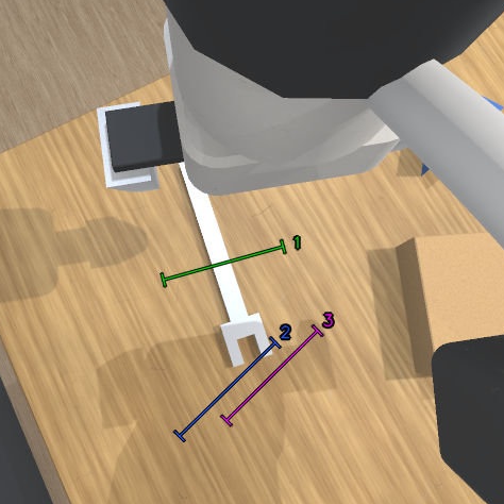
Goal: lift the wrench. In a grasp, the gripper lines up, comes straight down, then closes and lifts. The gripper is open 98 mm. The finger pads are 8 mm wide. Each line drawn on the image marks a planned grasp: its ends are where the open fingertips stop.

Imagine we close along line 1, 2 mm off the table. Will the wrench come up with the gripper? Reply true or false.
true
